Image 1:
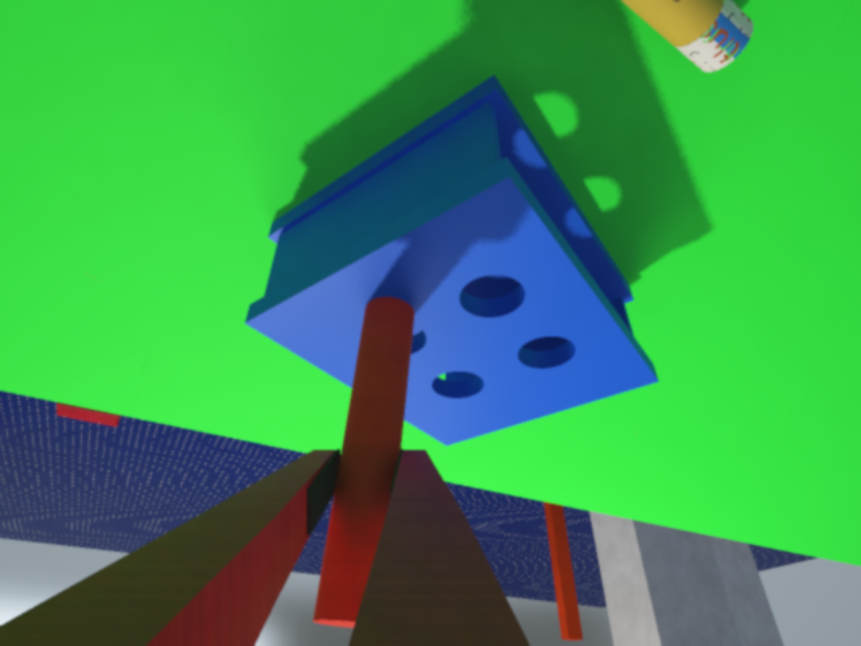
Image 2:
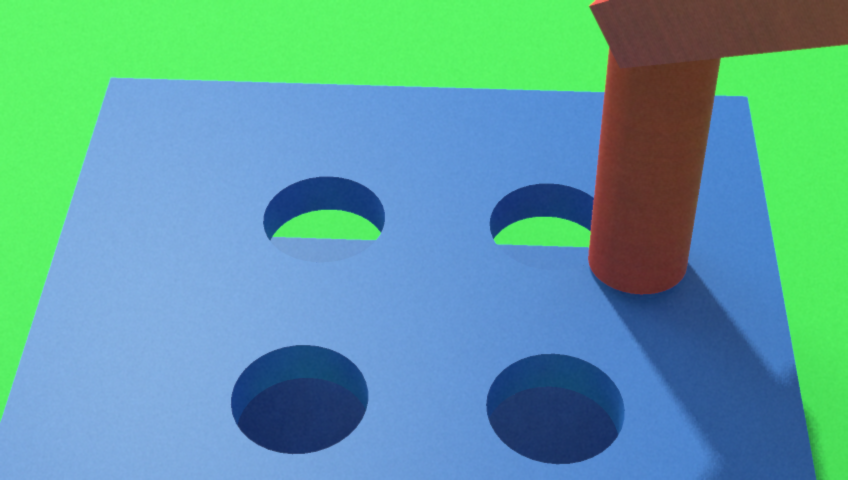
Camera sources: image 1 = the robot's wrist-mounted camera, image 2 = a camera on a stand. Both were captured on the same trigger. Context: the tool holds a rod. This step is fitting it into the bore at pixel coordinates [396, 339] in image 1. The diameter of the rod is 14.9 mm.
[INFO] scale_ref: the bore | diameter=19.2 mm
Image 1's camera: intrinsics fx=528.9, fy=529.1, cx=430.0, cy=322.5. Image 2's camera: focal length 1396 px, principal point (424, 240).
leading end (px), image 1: (389, 312)
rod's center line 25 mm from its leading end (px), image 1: (380, 386)
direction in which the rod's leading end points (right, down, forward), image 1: [0.07, -0.82, 0.56]
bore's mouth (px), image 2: (550, 225)
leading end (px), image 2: (637, 260)
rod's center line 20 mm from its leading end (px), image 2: (651, 155)
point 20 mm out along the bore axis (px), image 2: (559, 128)
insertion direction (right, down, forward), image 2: [0.00, 0.70, 0.72]
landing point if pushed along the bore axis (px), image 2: (636, 264)
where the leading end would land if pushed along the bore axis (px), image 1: (390, 309)
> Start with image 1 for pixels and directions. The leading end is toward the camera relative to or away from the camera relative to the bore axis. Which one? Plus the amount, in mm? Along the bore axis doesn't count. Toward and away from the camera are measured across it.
14.8 mm toward
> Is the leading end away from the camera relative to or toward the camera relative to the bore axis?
toward
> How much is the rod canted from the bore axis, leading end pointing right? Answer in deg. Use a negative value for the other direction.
3
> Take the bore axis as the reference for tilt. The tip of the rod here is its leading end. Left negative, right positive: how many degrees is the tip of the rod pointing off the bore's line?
3°
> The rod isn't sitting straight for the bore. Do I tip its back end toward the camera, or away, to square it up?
Toward
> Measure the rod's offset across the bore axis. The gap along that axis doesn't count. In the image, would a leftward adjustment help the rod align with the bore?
No
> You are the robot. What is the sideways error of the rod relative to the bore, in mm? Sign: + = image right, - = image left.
-2.6 mm
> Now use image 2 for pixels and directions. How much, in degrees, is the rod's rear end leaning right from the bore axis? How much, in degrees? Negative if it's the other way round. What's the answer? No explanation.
-1
